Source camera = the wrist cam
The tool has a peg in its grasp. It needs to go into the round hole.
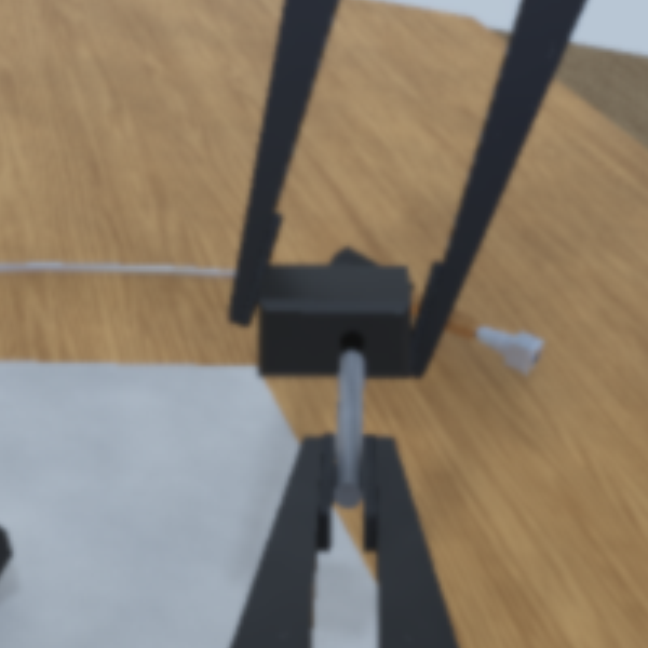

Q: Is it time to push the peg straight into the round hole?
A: Yes. It's lined up and straight, so slide it straight in.
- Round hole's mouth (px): (352, 342)
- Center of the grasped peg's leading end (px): (351, 362)
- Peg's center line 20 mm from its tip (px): (350, 411)
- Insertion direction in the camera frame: [-0.01, -0.33, 0.94]
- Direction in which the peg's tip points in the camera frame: [0.00, -0.33, 0.94]
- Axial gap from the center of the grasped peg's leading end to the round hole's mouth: 0.0092 m
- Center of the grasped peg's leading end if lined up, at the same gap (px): (351, 362)
